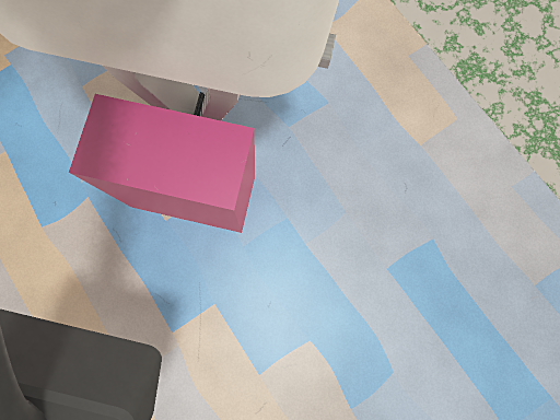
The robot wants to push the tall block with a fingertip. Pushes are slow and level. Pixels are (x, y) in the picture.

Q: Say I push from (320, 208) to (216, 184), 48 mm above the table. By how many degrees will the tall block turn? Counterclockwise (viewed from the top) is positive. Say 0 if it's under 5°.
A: 0
